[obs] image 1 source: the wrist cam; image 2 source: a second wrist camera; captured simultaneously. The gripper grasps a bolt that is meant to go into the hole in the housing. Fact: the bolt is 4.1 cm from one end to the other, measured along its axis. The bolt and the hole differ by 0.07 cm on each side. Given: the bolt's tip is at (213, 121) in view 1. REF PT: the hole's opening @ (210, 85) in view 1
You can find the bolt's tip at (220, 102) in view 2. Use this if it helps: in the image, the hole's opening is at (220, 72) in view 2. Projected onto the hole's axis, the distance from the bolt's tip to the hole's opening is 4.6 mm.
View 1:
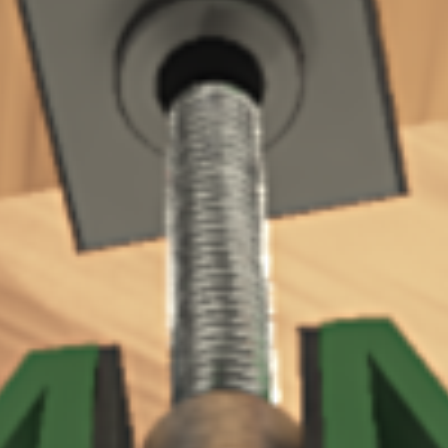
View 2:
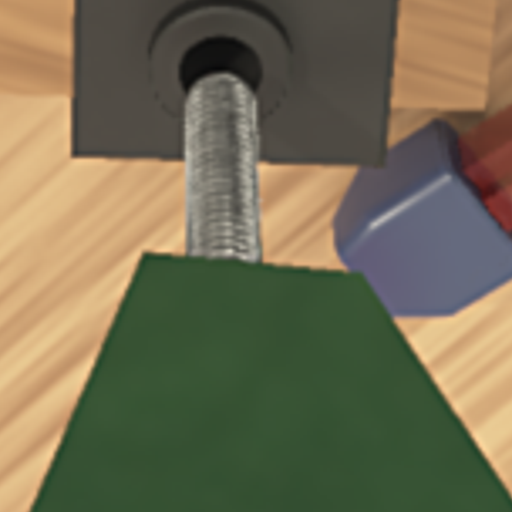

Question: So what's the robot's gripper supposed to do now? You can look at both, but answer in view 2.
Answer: It's lined up and straight, so guide it straight in.
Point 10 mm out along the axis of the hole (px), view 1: (213, 165)
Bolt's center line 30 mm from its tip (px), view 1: (223, 402)
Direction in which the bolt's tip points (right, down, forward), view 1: [-0.02, -0.34, 0.94]
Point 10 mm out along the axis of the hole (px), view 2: (221, 136)
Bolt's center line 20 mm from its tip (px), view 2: (223, 241)
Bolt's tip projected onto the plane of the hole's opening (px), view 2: (220, 73)
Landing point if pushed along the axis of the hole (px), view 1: (211, 85)
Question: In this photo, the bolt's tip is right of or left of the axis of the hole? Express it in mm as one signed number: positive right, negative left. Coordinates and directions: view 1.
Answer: 0.1
